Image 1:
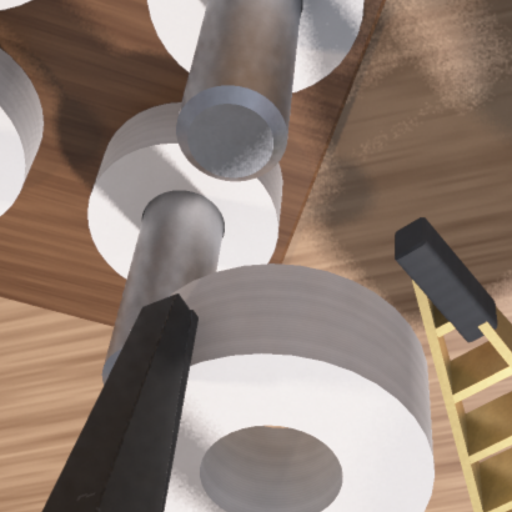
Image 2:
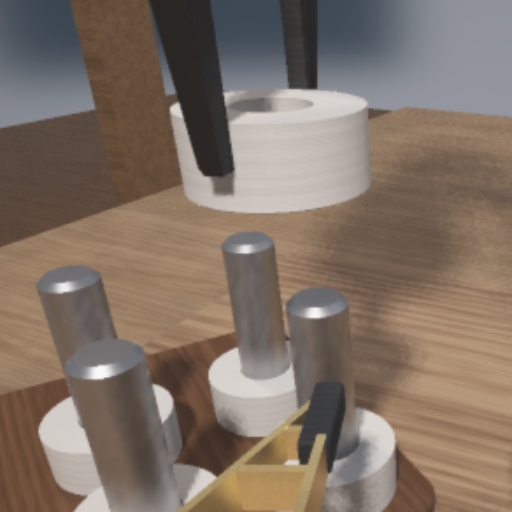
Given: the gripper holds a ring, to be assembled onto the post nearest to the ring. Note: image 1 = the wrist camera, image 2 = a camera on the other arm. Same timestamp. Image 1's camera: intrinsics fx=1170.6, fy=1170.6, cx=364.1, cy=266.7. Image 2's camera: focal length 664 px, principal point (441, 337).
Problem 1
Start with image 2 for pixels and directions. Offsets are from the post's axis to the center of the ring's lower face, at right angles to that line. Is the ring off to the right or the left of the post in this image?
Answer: The left
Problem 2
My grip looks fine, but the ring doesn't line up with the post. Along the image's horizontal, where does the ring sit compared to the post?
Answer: To the left of it.
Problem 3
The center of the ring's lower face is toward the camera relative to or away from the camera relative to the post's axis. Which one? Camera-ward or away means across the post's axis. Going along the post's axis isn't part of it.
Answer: Toward
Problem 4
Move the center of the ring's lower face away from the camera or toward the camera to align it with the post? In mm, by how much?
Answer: Away, 17.2 mm
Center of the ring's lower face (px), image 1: (279, 381)
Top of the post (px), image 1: (230, 141)
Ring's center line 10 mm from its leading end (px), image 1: (275, 433)
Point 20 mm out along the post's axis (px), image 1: (217, 215)
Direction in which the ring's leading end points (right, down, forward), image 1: [0.00, -0.60, 0.80]
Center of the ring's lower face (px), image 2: (280, 185)
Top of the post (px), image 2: (316, 297)
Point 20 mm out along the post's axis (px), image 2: (310, 228)
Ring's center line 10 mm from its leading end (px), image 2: (275, 140)
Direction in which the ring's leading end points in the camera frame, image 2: [-0.01, 0.87, 0.49]
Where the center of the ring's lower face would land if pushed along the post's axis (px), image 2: (296, 328)
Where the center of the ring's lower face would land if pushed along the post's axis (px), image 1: (293, 226)
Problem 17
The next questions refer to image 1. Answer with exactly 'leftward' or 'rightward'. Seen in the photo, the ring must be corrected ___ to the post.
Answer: leftward
